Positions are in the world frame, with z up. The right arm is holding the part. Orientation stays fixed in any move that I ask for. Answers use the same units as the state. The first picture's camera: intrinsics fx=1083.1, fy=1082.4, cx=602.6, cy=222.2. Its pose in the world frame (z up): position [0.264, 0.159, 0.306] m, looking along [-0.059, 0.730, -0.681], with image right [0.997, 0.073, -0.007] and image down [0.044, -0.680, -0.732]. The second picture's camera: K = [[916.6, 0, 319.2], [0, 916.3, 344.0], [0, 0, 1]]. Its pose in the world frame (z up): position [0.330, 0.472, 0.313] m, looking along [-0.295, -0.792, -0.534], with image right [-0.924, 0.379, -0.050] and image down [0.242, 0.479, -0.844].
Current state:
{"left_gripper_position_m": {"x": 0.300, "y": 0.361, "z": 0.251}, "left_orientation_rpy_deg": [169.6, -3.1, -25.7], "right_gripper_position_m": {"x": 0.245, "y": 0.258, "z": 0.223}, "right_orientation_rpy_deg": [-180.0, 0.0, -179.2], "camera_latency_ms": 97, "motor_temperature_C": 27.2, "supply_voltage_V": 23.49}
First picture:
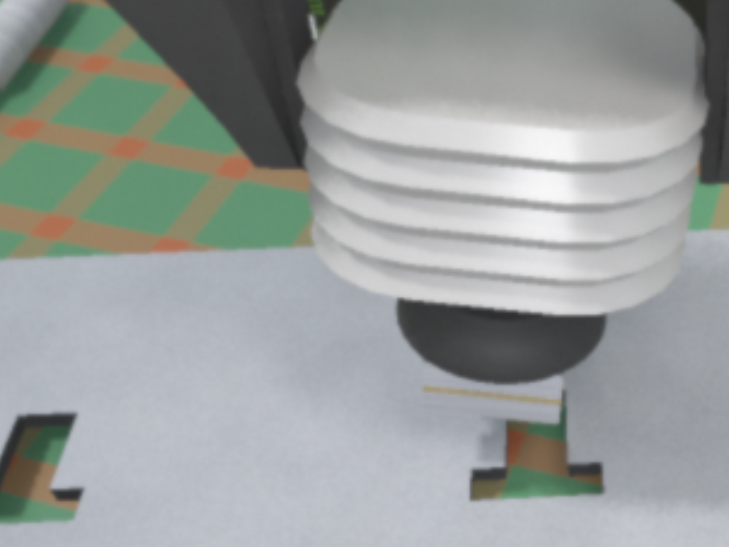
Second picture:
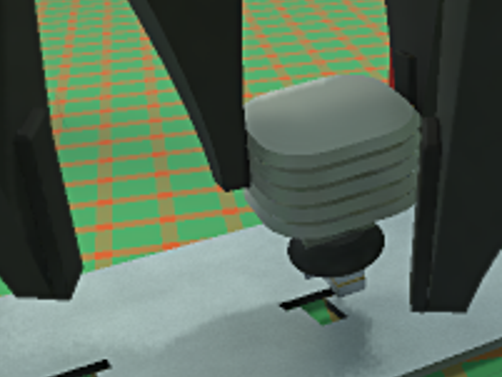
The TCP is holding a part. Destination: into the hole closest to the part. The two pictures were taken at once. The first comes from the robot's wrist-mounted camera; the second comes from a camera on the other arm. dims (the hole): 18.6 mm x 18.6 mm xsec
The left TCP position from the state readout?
{"x": 0.300, "y": 0.361, "z": 0.251}

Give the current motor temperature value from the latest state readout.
27.2 C
